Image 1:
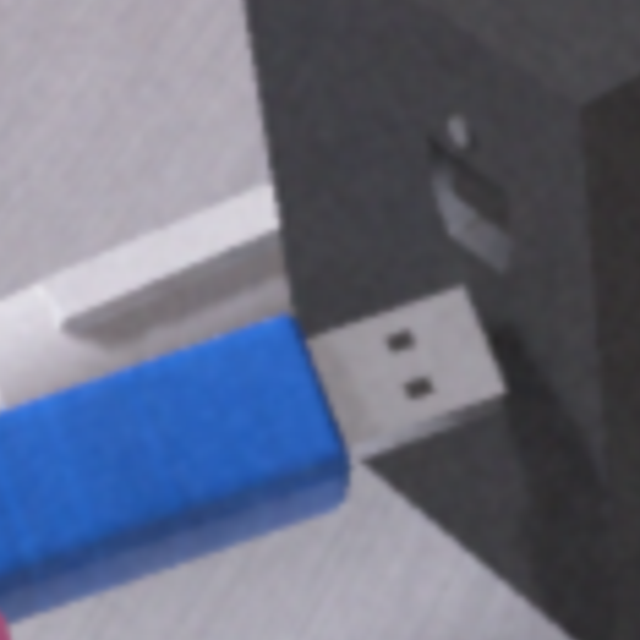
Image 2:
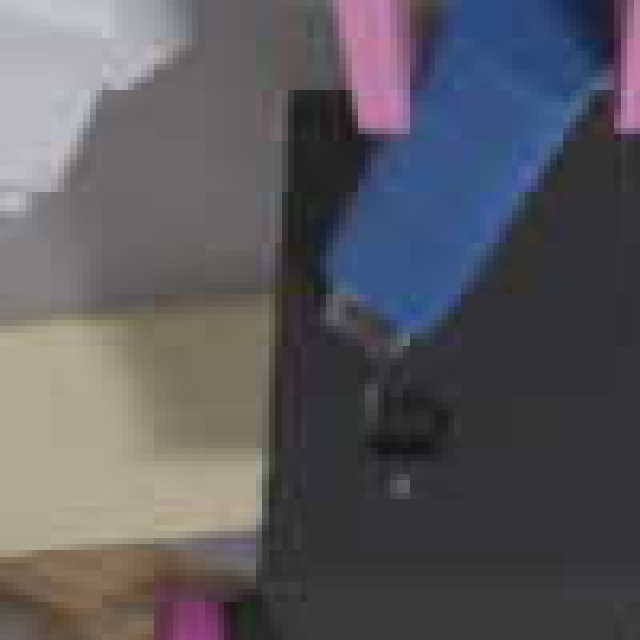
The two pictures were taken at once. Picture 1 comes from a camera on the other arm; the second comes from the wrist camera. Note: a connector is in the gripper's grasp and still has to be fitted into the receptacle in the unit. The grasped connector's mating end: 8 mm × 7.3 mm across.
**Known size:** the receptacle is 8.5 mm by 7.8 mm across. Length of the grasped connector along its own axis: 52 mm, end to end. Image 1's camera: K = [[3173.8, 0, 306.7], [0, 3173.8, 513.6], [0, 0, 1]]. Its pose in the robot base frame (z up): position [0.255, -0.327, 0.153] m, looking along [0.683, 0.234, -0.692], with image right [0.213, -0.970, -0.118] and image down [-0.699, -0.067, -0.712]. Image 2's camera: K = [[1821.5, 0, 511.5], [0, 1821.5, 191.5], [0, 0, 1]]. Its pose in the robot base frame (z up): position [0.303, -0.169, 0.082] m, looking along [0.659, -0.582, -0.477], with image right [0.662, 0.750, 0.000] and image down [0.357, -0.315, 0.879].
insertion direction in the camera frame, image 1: [0.80, -0.48, 0.36]
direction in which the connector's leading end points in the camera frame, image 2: [-0.31, 0.49, 0.82]
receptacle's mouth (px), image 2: (402, 419)
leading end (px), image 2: (372, 317)
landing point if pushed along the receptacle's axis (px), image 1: (510, 337)
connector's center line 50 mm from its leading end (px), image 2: (534, 28)
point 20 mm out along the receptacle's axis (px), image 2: (390, 335)

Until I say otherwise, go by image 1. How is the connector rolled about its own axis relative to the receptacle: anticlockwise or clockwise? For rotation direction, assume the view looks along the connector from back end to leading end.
clockwise
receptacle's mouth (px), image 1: (471, 209)

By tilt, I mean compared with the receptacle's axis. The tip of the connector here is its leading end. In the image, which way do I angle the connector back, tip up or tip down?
Tip up

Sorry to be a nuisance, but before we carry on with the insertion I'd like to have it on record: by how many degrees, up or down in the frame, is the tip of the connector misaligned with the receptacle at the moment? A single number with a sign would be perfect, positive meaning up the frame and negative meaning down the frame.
-11°
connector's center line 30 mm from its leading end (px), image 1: (72, 496)
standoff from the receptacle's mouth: 2.4 mm
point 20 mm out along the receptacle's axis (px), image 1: (232, 345)
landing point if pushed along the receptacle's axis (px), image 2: (373, 328)

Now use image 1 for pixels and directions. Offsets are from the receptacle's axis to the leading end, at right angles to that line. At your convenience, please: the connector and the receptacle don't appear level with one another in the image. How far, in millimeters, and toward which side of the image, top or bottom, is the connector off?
Toward the bottom, 9.0 mm

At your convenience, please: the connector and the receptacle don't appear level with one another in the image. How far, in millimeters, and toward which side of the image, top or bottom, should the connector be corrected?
Toward the top, 9.0 mm

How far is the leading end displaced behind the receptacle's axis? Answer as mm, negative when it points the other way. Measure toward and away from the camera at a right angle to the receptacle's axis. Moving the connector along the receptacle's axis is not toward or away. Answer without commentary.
4.7

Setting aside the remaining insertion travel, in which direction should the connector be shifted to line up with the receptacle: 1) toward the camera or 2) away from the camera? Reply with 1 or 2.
1
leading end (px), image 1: (483, 353)

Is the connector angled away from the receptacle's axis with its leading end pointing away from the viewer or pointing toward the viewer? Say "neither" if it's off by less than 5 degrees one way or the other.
toward

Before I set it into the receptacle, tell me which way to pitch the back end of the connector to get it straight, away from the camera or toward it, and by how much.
Toward the camera by 14°
